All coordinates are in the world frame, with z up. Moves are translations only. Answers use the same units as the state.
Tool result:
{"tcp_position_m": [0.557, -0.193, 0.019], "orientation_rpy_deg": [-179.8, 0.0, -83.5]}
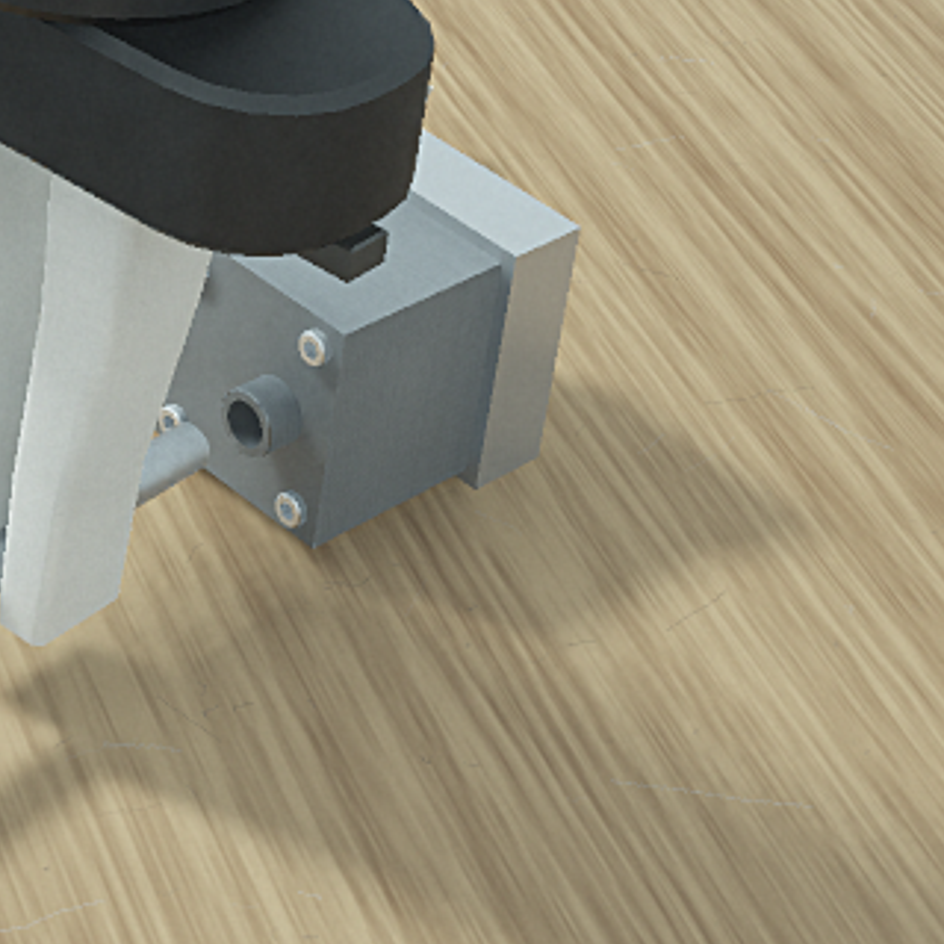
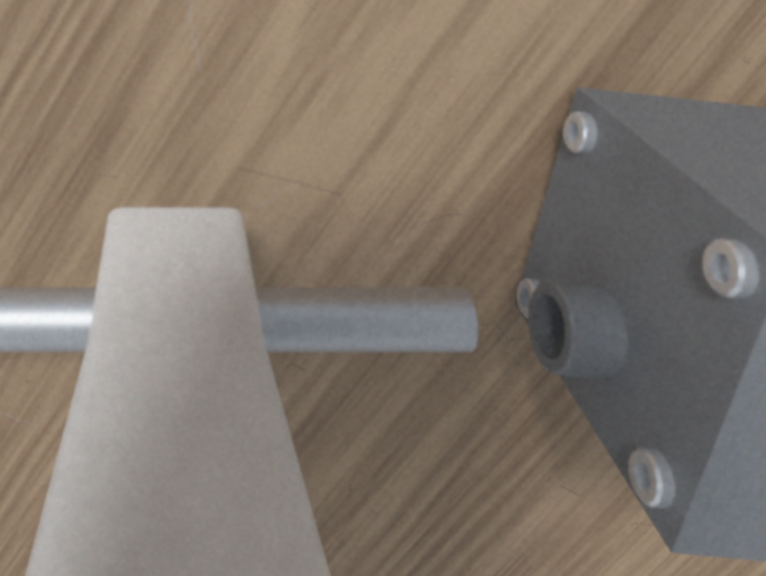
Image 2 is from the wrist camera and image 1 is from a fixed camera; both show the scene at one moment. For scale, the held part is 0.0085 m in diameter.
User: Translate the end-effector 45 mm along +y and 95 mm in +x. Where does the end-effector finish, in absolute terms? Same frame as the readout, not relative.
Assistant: [0.652, -0.148, 0.019]

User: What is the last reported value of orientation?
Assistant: [-179.8, 0.0, -83.5]
